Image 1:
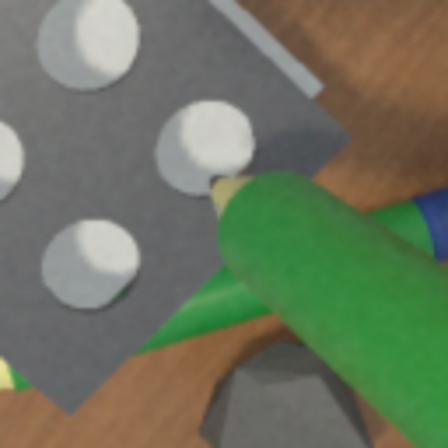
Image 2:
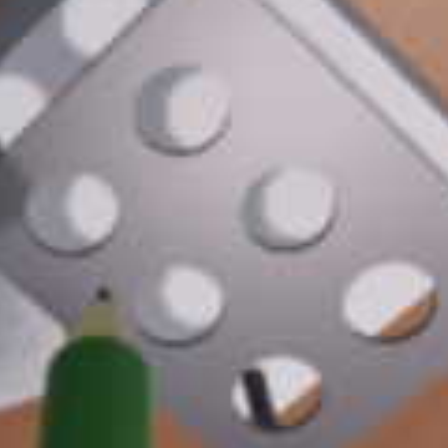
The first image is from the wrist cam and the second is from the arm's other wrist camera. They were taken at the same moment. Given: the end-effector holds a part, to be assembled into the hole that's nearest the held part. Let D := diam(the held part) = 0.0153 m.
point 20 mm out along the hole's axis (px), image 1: [240, 187]
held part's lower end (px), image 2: [104, 292]
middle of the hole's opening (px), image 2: [71, 214]
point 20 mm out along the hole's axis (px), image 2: [72, 266]
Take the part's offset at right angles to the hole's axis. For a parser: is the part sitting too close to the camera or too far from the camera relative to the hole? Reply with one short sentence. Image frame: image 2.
It is too far from the camera.
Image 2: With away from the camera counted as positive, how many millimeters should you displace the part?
-2.8 mm
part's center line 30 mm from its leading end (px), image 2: [97, 399]
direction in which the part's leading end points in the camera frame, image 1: [-0.10, -0.26, 0.96]
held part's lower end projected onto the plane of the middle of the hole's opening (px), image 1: [176, 136]
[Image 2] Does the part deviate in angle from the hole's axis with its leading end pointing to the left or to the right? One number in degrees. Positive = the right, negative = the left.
4
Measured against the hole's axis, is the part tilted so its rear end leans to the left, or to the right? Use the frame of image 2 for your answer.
left
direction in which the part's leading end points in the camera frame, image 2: [0.12, -0.48, 0.87]
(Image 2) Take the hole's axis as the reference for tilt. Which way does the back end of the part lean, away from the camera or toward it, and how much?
Away from the camera, 3 degrees.
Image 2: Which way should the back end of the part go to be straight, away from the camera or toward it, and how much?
Toward the camera, 3 degrees.
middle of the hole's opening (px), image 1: [206, 150]
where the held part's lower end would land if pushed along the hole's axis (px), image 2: [99, 228]
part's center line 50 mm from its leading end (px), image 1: [356, 293]
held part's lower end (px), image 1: [214, 180]
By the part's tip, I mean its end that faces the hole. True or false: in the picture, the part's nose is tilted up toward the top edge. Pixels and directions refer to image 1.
False
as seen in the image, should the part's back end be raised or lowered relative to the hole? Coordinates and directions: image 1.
it should be lowered.
